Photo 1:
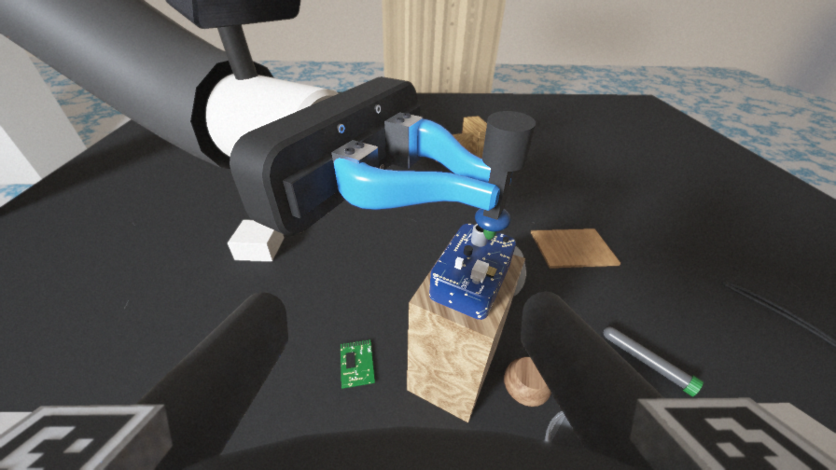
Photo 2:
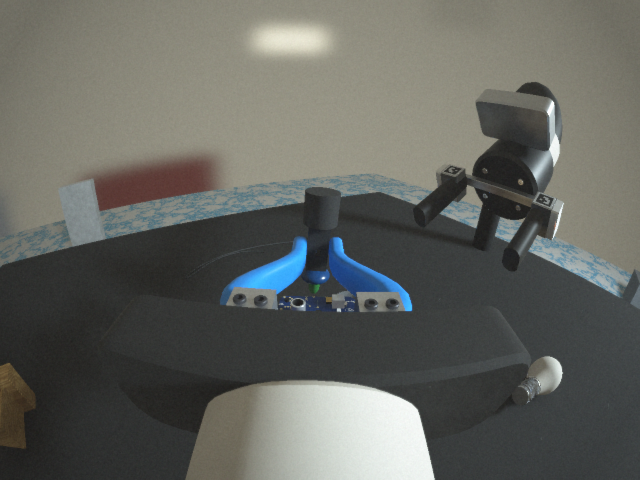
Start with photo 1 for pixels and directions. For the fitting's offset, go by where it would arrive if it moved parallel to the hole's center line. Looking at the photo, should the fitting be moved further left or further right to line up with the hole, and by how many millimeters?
Further left, 5.2 mm
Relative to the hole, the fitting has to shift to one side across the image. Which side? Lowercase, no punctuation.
left
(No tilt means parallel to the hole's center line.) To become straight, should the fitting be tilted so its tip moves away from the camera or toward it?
It should be tilted so its tip moves toward the camera.
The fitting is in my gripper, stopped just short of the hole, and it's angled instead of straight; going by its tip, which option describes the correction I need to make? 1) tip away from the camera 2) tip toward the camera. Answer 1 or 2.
2
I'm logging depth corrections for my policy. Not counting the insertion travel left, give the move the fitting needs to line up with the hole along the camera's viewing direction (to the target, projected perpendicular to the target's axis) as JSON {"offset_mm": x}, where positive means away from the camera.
{"offset_mm": 11.5}
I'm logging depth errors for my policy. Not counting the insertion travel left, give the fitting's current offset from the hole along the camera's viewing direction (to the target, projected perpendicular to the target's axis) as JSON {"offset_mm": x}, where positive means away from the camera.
{"offset_mm": -11.5}
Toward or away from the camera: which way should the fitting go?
Away from the camera
